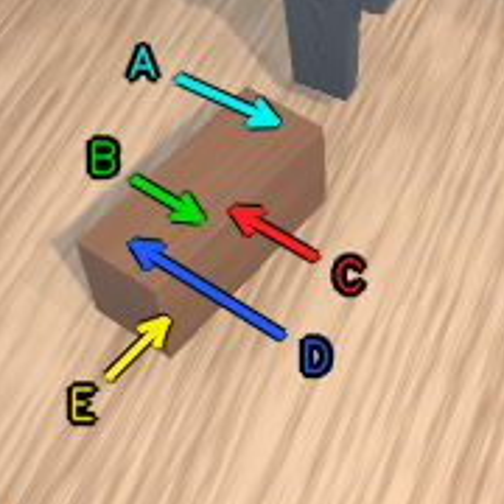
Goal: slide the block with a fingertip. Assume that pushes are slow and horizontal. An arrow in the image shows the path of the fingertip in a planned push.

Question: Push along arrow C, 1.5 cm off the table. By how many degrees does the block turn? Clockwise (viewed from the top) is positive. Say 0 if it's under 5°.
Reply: -27
